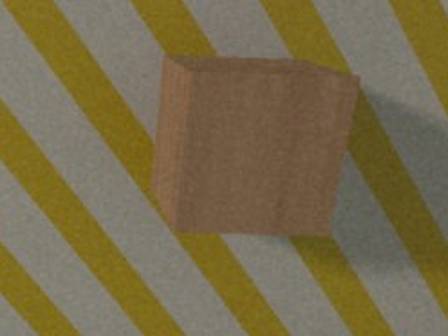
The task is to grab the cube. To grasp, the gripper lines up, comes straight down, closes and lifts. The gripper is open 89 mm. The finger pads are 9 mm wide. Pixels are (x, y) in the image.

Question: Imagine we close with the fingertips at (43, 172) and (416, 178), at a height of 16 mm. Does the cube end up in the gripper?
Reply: Yes.
